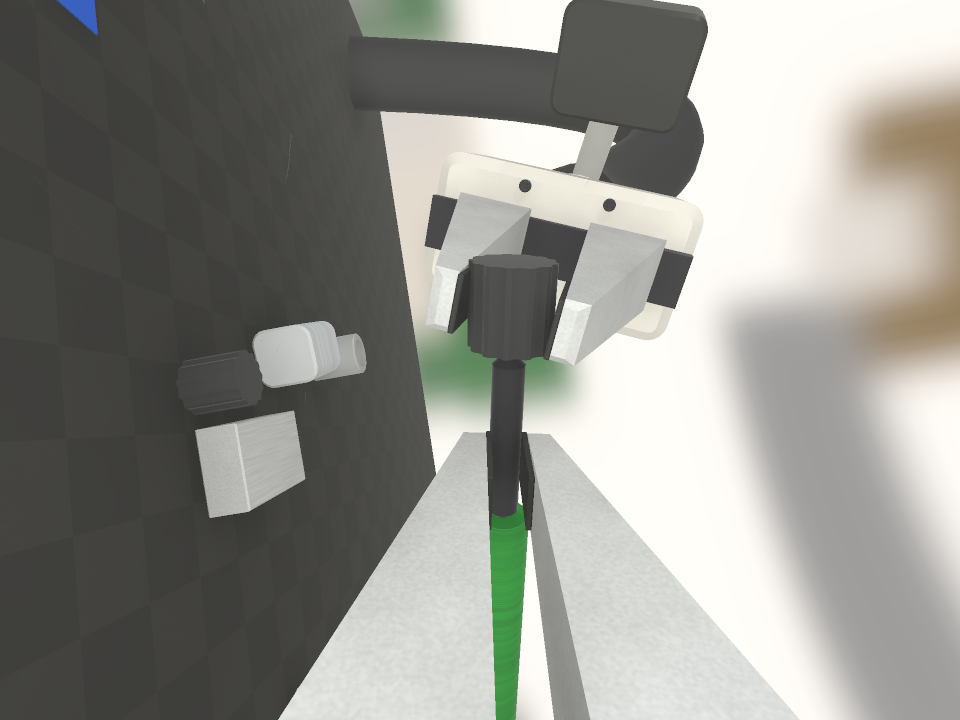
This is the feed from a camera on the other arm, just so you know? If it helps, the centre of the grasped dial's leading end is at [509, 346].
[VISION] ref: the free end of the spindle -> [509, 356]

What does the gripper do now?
It's lined up and straight, so guide it straight on.

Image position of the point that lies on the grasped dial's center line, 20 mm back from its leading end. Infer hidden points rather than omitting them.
[513, 262]

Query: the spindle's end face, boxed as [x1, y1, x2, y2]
[500, 353, 518, 359]

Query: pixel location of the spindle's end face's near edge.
[509, 359]

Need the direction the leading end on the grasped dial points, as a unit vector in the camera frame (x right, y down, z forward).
[-0.02, 0.94, 0.34]

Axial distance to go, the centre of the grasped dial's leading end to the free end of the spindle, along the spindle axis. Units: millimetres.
2.6 mm

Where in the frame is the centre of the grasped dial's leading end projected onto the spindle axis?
[509, 346]

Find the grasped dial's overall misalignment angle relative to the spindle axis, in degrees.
0°
